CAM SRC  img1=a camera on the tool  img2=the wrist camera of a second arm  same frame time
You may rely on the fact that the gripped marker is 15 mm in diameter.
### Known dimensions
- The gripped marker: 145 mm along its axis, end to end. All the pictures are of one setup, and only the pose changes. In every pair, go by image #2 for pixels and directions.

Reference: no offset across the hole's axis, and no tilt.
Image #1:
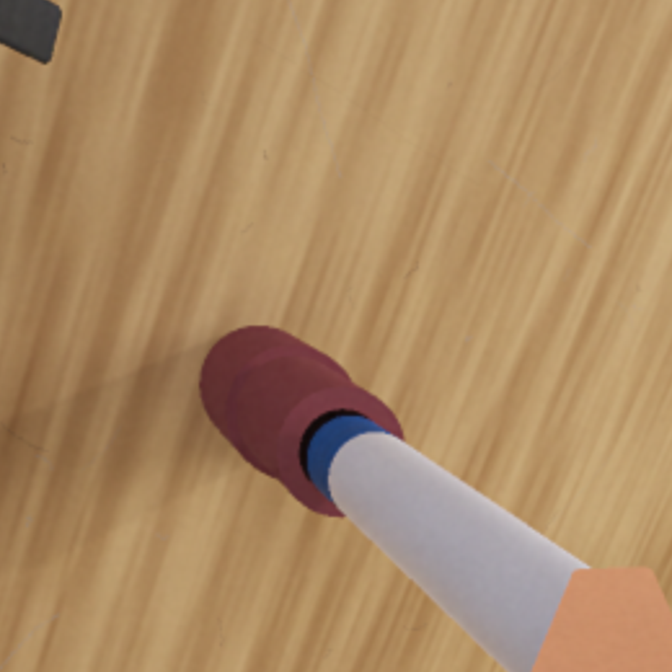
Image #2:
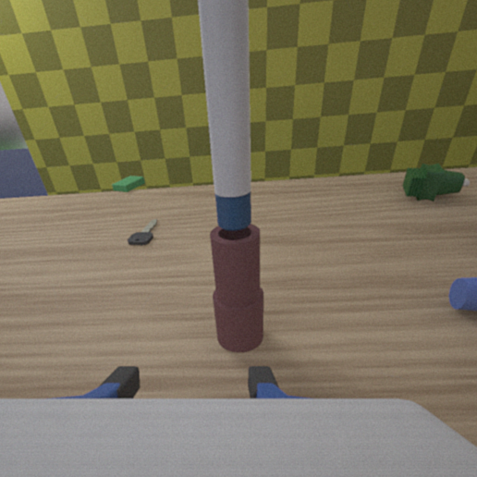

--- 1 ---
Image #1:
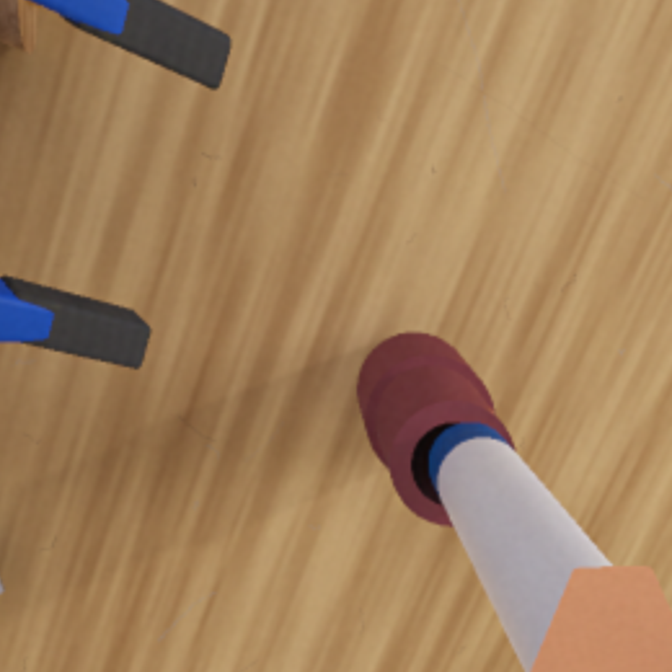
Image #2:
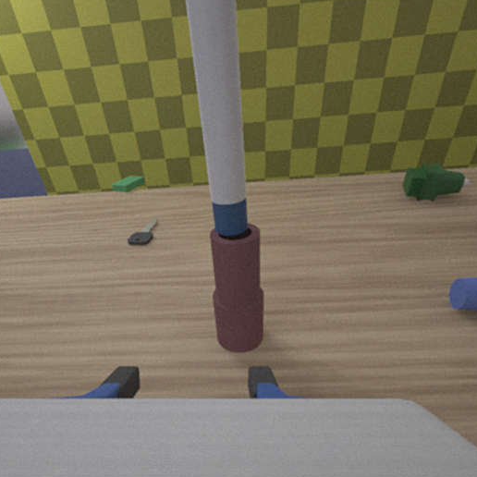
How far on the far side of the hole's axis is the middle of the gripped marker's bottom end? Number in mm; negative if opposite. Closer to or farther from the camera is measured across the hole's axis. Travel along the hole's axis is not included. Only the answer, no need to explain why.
2.4

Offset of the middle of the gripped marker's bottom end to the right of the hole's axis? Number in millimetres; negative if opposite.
-1.4

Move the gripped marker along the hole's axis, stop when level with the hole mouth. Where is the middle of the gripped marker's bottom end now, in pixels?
(231, 230)

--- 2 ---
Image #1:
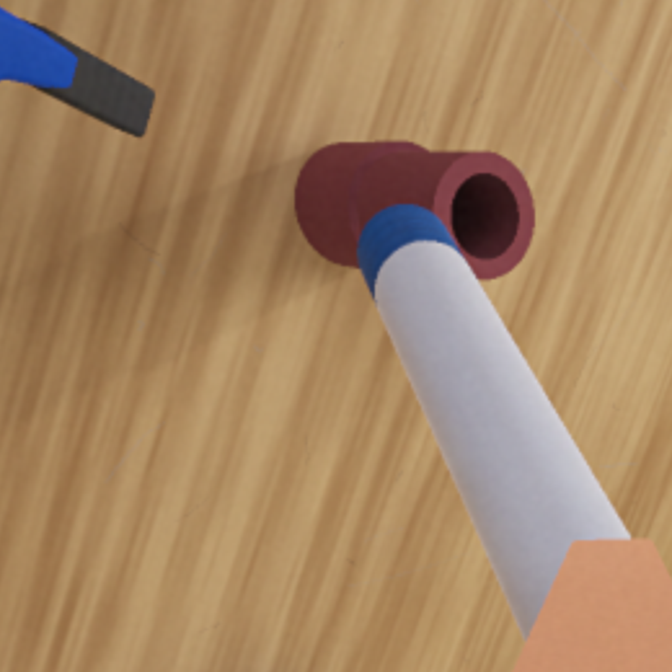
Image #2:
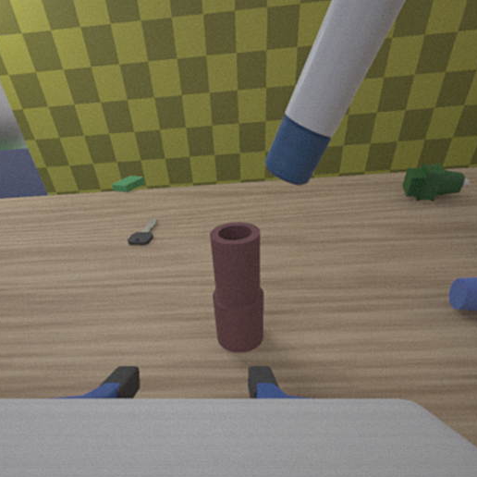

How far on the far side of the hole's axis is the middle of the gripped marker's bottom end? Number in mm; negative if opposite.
-27.9

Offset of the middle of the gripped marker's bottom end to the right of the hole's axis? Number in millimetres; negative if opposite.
18.7

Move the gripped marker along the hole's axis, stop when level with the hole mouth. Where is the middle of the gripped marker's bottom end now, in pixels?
(280, 262)

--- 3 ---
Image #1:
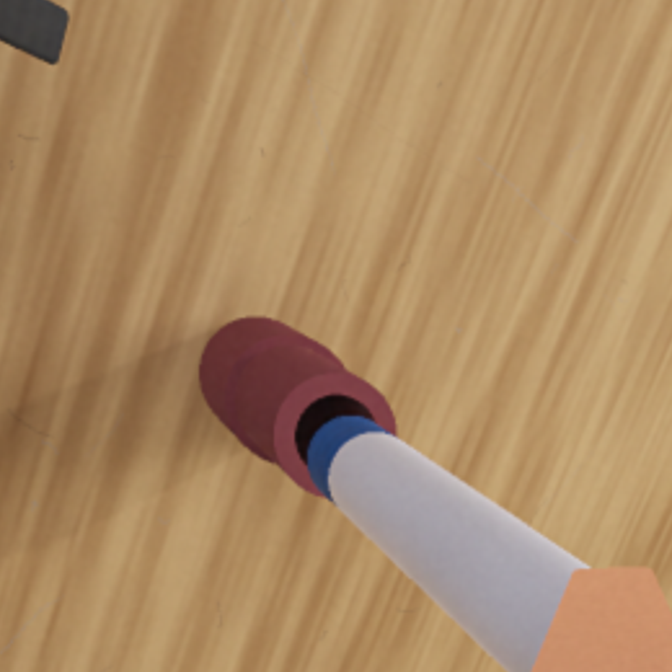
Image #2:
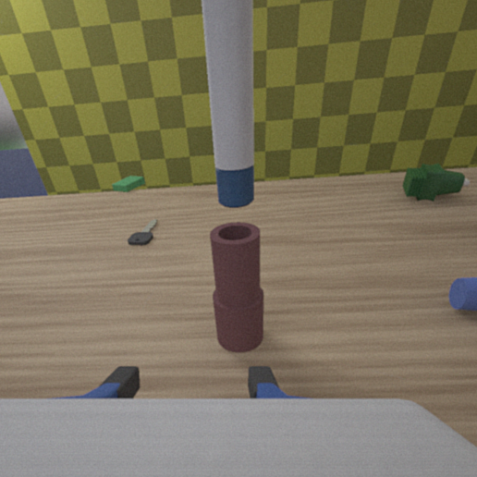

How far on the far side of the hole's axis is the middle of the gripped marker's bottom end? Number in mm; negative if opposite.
-1.5

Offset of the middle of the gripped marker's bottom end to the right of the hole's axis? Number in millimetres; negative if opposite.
1.2

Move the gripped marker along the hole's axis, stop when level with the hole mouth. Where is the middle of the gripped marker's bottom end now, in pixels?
(237, 233)
